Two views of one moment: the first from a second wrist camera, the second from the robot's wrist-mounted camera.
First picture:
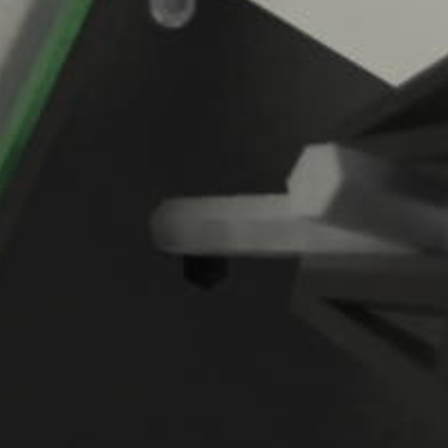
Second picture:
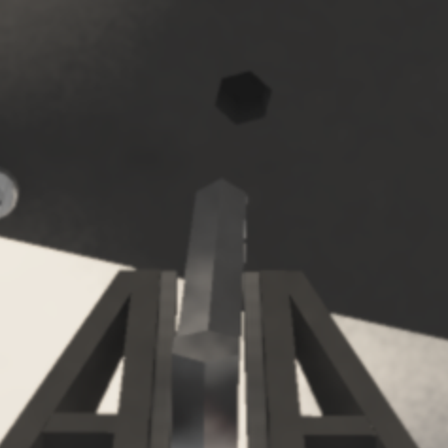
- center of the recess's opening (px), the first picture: [205, 262]
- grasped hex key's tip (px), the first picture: [170, 226]
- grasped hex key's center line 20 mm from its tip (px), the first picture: [286, 226]
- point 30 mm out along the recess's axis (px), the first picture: [361, 271]
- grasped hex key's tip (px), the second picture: [221, 204]
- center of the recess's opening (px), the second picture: [243, 97]
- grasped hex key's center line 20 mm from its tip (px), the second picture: [215, 275]
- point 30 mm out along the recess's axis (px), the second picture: [245, 213]
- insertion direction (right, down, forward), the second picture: [0.02, -0.27, 0.96]
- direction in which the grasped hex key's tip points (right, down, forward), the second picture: [0.04, -0.19, 0.98]
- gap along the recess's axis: 8 mm
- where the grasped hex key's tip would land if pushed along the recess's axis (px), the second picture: [221, 175]
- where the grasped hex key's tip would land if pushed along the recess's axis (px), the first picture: [138, 226]

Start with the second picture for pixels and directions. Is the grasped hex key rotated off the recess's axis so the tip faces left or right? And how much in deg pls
1.2° right

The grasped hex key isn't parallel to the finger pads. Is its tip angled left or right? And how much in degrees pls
1.9° right

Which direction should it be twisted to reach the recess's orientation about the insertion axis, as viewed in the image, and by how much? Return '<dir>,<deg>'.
clockwise,13.3

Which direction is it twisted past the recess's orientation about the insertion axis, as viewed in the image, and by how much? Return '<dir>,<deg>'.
counterclockwise,13.3

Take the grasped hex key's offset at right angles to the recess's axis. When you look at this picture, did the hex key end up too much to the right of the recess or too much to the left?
left

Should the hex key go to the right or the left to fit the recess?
It should go to the right.

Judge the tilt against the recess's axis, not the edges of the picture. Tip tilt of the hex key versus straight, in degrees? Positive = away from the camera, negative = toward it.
+5.2°

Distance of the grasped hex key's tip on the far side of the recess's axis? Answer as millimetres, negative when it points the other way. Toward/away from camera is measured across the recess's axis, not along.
9

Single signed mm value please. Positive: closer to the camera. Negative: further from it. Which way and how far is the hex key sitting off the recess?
-9
